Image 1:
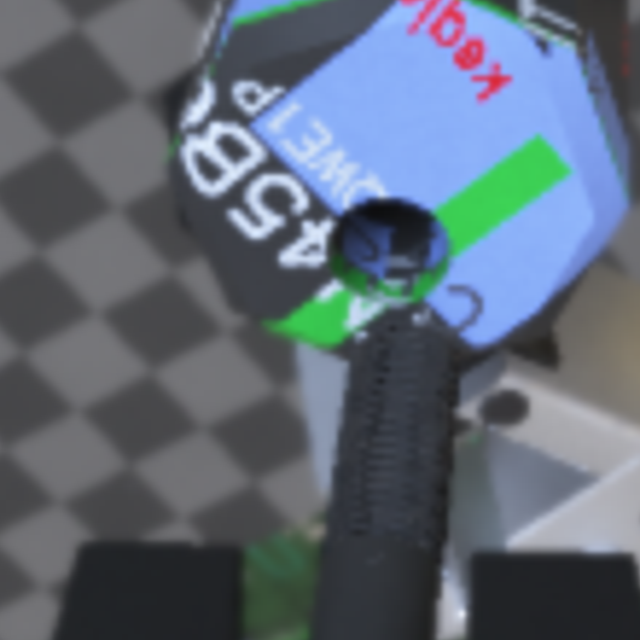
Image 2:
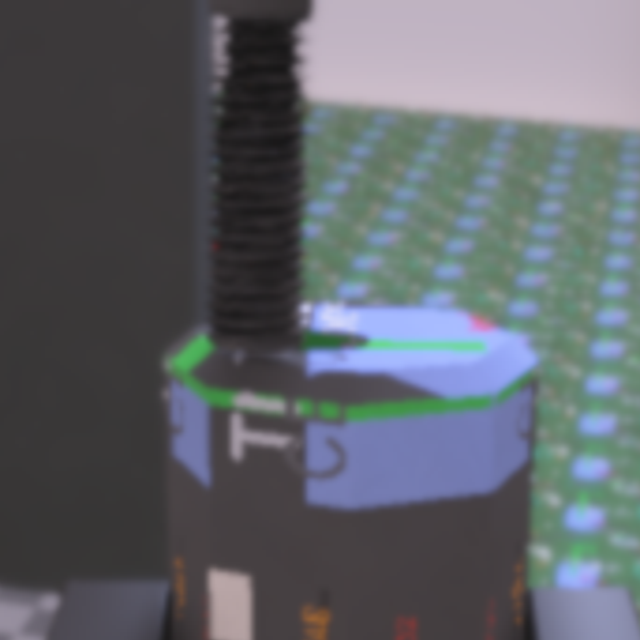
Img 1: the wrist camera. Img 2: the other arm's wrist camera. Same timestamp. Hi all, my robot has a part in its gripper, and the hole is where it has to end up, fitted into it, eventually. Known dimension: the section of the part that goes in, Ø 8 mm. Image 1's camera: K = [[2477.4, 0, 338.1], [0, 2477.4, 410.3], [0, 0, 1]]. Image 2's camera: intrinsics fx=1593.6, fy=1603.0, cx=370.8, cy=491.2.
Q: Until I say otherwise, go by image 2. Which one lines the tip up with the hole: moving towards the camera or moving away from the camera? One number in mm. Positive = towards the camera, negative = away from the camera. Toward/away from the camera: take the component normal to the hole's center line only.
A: -6.9
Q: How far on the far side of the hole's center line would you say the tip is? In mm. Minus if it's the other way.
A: -6.9
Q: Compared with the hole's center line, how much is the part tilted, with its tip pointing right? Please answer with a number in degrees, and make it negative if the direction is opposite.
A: -1
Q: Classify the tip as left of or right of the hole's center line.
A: Left
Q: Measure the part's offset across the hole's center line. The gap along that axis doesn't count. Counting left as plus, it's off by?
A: 5.1 mm
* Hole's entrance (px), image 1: [388, 251]
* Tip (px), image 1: [405, 365]
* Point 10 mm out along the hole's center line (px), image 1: [376, 333]
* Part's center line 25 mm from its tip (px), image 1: [378, 586]
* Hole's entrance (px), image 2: [318, 340]
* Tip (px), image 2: [255, 342]
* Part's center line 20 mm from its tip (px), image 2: [260, 77]
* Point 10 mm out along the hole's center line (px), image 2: [319, 217]
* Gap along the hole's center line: 1.3 mm
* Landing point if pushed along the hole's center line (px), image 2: [255, 359]
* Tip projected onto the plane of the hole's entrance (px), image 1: [406, 354]
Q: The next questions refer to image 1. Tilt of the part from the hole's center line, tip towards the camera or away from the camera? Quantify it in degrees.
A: Away, 1°
